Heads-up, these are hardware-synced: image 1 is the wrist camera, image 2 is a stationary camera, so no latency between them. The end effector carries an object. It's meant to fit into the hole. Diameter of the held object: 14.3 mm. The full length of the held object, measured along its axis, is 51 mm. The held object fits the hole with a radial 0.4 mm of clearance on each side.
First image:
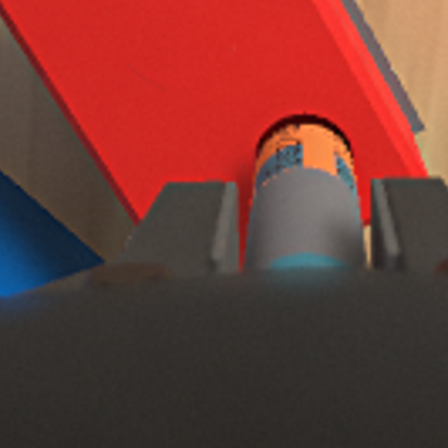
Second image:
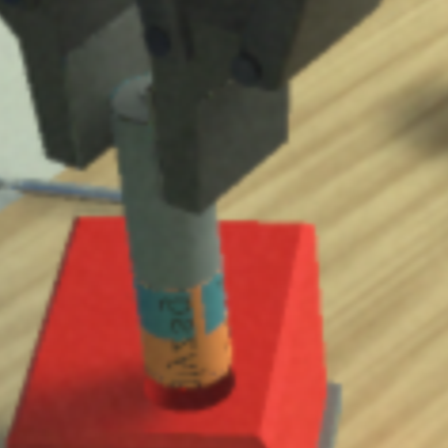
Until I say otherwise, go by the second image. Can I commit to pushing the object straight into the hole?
Yes. It's lined up and straight, so push it straight in.
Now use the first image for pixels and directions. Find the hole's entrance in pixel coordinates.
(303, 161)
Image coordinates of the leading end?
(304, 170)
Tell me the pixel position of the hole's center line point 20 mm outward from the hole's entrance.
(304, 209)
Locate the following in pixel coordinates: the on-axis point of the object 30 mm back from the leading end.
(305, 252)
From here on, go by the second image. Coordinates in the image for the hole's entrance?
(189, 382)
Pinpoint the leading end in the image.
(188, 362)
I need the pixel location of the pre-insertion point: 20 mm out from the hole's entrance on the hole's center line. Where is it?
(178, 283)
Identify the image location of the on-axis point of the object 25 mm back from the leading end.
(173, 235)
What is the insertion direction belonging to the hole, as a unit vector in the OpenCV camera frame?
[0.02, 0.70, 0.72]
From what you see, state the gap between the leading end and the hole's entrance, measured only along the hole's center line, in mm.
4.2 mm
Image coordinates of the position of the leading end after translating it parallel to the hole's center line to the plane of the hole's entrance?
(190, 382)
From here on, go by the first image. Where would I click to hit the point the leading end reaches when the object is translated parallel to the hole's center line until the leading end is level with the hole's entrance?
(304, 161)
